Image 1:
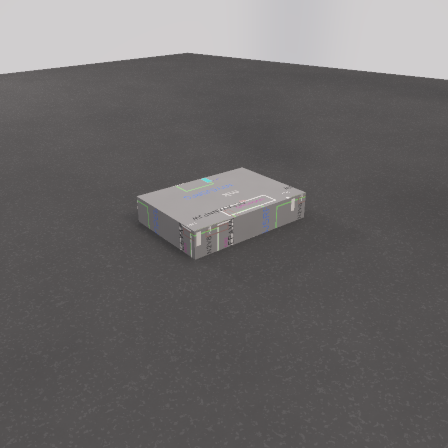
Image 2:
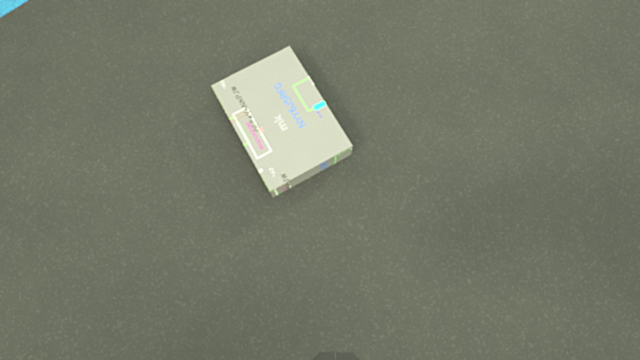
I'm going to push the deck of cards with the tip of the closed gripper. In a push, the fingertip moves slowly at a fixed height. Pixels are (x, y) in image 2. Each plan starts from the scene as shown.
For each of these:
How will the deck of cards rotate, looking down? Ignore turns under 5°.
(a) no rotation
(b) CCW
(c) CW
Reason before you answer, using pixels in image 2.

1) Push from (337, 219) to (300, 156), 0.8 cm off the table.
Center of mass: (281, 120)
Looking along the push, its line passes 0.1 cm left of the center of mass.
That leaves almost no lever to turn it.
Answer: a

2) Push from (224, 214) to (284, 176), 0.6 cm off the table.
Center of mass: (281, 120)
Looking along the push, its line passes 3.5 cm right of the center of mass.
Pushing on the right turns it counterclockwise.
Answer: b
